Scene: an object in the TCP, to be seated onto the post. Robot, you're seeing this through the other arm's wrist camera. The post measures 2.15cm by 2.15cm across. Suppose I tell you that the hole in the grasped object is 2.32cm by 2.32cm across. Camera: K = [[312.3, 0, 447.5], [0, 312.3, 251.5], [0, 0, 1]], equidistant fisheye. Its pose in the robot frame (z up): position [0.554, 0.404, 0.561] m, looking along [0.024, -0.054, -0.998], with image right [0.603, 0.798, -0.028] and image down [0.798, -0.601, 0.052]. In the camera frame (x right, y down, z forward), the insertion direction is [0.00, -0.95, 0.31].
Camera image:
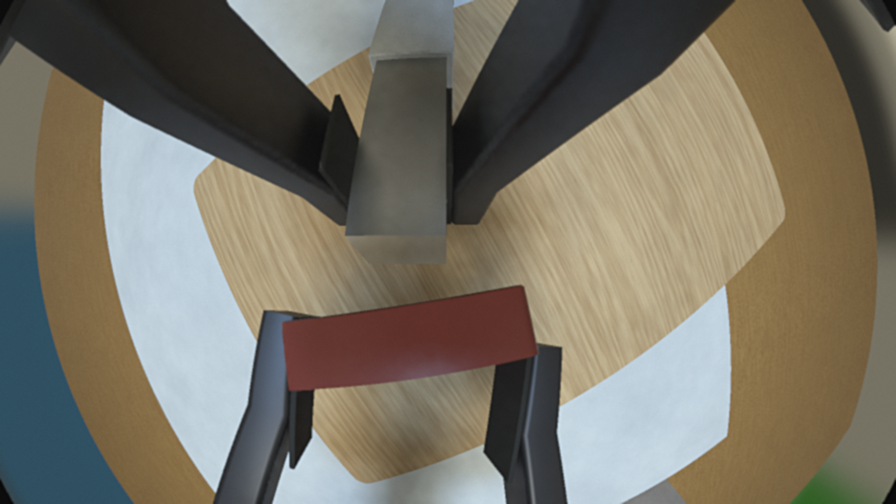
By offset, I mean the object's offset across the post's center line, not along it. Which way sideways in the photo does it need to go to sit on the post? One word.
left

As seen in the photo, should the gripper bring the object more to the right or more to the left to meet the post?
It should bring it more to the left.

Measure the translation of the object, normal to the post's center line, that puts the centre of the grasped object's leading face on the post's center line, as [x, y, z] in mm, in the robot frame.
[-1.1, -2.8, -2.0]

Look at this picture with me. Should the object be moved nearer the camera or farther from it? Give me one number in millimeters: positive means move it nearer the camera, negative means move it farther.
-3 mm

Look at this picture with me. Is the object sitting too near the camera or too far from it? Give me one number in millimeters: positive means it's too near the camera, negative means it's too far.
+3 mm

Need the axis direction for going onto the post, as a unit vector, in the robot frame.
[-0.75, 0.56, -0.36]

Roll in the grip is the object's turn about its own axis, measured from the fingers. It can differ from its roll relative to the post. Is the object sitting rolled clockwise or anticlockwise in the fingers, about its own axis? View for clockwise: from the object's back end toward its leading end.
anticlockwise

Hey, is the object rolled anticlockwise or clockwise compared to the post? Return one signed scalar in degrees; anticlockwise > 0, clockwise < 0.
-1

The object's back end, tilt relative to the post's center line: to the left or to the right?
right

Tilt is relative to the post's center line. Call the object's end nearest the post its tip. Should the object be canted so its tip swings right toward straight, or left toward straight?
Right

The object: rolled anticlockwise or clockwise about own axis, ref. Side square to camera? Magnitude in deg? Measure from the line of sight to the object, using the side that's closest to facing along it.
anticlockwise, 5°

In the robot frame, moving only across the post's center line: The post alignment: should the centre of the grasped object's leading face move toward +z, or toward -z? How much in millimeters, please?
-z, 2 mm

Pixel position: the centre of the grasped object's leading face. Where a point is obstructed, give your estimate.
(410, 318)

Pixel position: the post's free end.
(401, 251)

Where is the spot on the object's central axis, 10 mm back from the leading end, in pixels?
(417, 363)

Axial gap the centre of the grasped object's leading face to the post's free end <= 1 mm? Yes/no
no

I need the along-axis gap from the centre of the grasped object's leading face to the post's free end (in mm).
16 mm

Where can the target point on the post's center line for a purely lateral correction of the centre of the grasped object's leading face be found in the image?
(398, 318)

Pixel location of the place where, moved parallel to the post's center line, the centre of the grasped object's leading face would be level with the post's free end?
(412, 248)

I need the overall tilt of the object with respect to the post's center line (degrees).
10°
